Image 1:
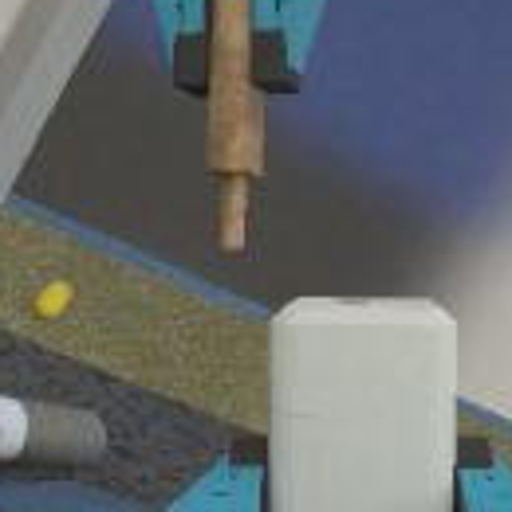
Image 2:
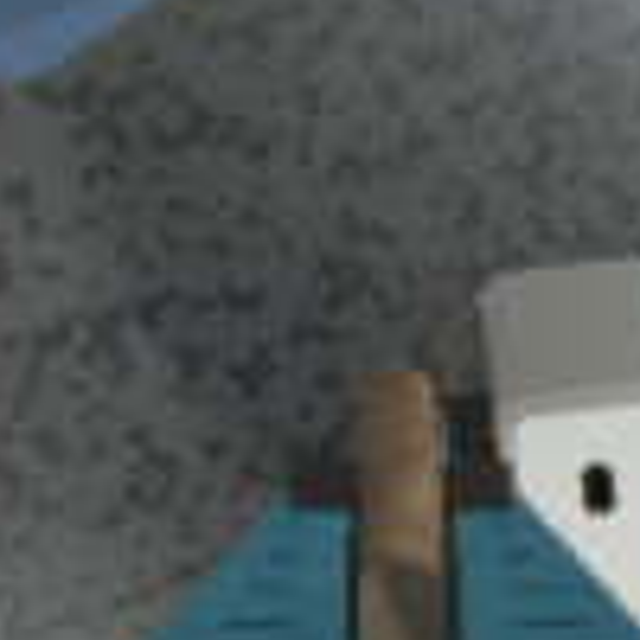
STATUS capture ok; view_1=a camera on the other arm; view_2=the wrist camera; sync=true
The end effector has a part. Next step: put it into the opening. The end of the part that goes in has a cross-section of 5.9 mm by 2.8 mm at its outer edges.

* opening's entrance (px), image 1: x=354, y=301
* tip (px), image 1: x=232, y=248
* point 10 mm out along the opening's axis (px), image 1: x=355, y=227
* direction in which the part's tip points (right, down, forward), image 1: [-0.03, 1.00, 0.03]
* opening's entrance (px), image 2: x=598, y=489
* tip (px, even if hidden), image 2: x=395, y=388
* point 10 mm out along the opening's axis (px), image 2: x=609, y=541
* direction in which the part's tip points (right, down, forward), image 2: [0.03, -0.38, 0.92]
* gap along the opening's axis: 7 mm
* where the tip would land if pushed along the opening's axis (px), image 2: x=395, y=355
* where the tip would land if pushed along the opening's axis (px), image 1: x=232, y=294
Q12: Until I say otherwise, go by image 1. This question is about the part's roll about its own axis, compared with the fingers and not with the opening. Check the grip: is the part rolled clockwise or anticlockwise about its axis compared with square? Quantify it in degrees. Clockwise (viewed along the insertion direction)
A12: Unclear from this view: probably between 25° clockwise and 6° anticlockwise. A closer look or another angle would help.
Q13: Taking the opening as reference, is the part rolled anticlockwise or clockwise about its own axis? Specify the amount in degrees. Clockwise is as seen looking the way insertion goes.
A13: Can't tell exactly from this view: probably between 34° clockwise and 2° clockwise. A closer look or another angle would help.
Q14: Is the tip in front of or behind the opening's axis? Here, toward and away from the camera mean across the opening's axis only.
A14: behind
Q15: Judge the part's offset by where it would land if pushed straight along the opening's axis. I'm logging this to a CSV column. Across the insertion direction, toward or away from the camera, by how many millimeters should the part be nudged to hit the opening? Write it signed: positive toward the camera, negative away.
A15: 20
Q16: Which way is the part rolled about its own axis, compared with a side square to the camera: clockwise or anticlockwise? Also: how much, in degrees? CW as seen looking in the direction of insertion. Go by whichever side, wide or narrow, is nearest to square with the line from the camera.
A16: Unclear from this view: somewhere between 40° clockwise and 8° anticlockwise. I'd look again from closer, or from another side.
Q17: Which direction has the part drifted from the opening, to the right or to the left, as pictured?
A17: It has drifted to the left.
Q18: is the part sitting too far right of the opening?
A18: no
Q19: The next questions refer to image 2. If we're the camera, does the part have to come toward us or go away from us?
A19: away from us
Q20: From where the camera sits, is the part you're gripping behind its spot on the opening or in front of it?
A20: In front
